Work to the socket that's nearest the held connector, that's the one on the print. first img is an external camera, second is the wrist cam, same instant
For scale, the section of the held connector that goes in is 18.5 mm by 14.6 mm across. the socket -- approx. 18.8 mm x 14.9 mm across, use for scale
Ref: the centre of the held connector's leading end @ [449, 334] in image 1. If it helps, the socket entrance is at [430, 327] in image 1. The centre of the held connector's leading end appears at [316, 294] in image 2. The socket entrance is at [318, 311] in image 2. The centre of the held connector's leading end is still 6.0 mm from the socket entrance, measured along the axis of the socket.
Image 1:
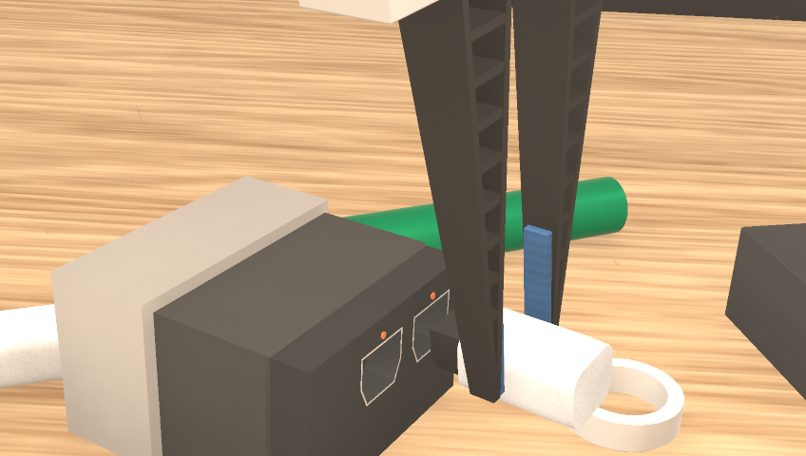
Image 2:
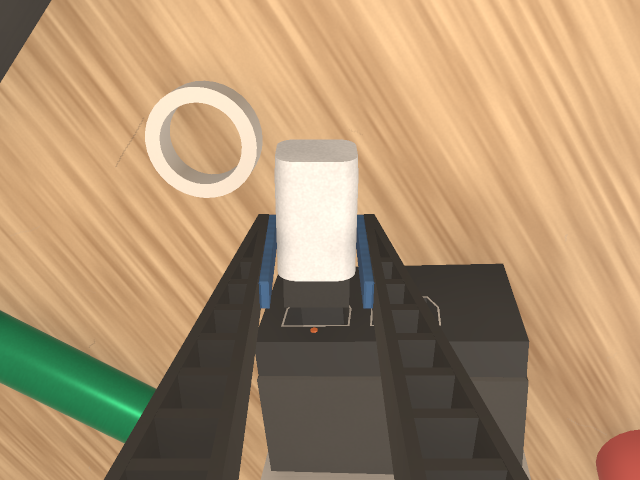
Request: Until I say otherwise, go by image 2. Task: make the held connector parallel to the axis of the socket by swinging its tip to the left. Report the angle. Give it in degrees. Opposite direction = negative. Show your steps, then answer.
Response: Tip at [316, 294]
30 mm back along its center line: [316, 201]
If it were straight, that would be at [307, 199]
The difference has a component of 9.0 px to the right
At about 3.65 px/mm, that's 9.0 / 3.65 = 2.5 mm
Its tail end leans asin(2.5 / 30) = 5° that way, so its tip points to the left
Answer: -5
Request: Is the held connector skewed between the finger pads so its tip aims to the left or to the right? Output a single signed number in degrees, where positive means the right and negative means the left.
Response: 0
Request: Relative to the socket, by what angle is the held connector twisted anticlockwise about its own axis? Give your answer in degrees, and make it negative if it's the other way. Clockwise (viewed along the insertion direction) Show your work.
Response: Across its tip, its midline runs from [285, 294] to [347, 294]
Matched to the socket, that would run from [285, 292] to [347, 296]
So it's rolled about 7° anticlockwise
Answer: 7
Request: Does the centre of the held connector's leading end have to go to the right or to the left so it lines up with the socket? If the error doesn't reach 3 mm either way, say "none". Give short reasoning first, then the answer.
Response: Tip at [316, 294], socket at [318, 311]
Gap along the axis ≈ 6.0 mm
Pushed straight in, it lands at [318, 311]
Its miss has a component of 0.0 px to the left
Scale that way ≈ 3.33 px/mm
Offset = 0.0 / 3.33 = 0.0 mm
Answer: none
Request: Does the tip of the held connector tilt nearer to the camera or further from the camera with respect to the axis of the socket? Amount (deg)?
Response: Further, 3 degrees
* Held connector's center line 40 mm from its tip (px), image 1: [577, 380]
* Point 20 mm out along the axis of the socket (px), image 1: [494, 349]
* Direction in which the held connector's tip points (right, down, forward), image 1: [-0.81, -0.25, 0.54]
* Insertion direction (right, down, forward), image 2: [0.08, 0.90, 0.42]
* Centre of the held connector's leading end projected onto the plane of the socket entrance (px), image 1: [430, 327]
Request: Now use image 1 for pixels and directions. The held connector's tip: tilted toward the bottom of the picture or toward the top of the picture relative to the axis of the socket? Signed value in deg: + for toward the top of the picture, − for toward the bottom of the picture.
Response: 1
